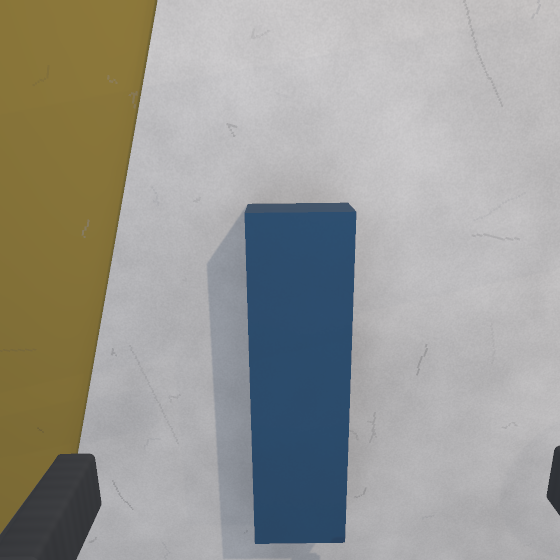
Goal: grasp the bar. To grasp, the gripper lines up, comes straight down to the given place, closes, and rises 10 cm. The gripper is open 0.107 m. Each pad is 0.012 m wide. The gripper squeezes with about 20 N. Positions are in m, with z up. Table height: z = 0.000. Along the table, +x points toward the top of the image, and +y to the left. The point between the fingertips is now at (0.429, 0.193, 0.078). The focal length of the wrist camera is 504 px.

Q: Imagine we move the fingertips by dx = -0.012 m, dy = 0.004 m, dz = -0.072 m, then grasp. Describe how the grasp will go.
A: It's held firmly, and lifts cleanly.

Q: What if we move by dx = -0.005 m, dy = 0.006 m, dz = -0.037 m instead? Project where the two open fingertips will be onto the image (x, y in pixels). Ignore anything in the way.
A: (122, 414) and (467, 408)

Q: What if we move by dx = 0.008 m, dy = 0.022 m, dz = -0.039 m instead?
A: (67, 373) and (416, 367)

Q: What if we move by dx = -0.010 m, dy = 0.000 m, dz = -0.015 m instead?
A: (121, 473) and (515, 467)

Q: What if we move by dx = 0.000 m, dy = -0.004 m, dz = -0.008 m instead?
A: (123, 459) and (547, 452)

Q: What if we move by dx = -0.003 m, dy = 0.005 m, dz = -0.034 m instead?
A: (121, 412) and (473, 406)
